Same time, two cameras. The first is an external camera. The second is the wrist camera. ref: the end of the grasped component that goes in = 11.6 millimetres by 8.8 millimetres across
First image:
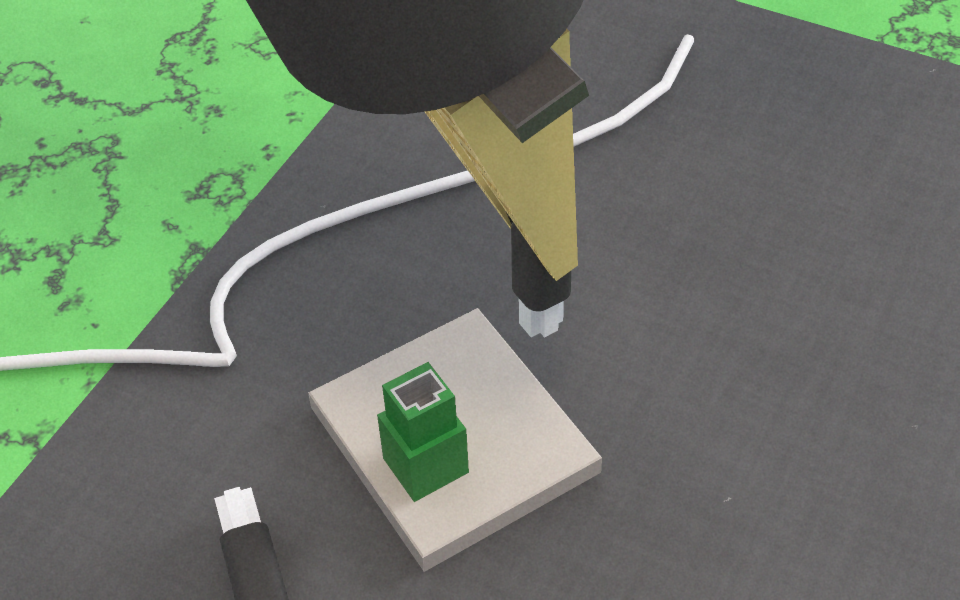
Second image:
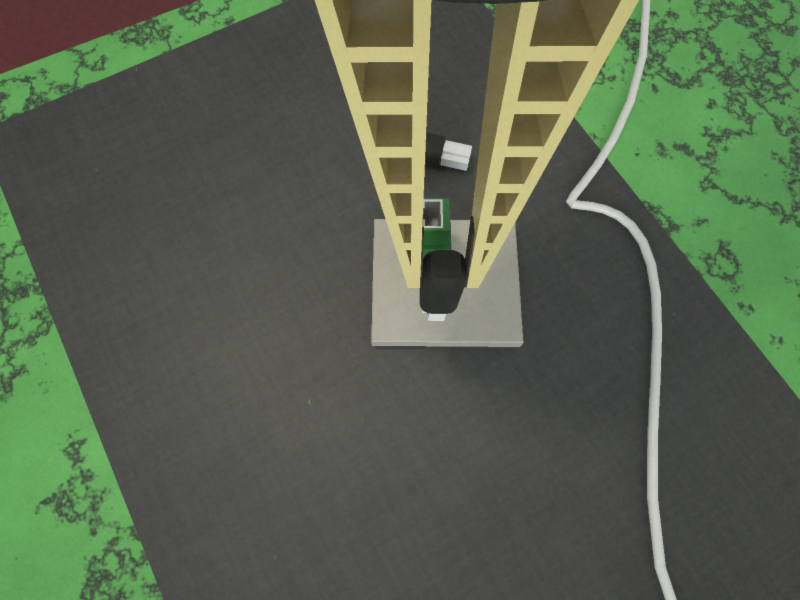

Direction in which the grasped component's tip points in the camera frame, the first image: [0.03, 0.64, 0.76]
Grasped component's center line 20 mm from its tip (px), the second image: (439, 291)
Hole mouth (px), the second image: (432, 213)
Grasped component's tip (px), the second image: (435, 307)
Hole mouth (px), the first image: (418, 389)

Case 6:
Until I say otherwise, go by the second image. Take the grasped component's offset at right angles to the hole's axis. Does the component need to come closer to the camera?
No.

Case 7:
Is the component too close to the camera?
Yes.

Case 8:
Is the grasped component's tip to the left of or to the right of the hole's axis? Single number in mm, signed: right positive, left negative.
8.3

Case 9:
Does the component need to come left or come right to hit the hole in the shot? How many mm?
Left, 8.3 mm
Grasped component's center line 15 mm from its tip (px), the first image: (541, 290)
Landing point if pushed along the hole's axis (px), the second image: (435, 308)
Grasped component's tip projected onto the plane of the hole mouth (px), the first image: (541, 324)
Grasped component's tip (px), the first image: (541, 322)

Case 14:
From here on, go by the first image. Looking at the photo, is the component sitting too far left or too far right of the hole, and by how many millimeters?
Too far right, 37.2 mm

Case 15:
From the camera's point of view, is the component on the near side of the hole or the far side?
The far side.

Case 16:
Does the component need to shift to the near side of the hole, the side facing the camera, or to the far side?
near
